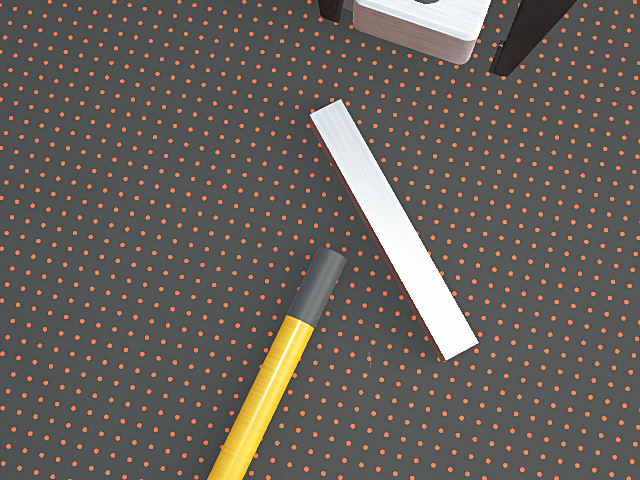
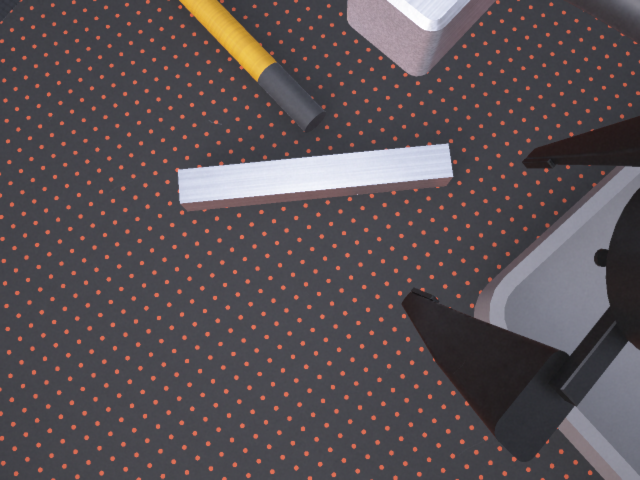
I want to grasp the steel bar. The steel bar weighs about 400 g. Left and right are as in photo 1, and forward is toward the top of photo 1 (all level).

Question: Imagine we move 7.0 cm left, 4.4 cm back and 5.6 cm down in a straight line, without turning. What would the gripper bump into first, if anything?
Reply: The steel bar
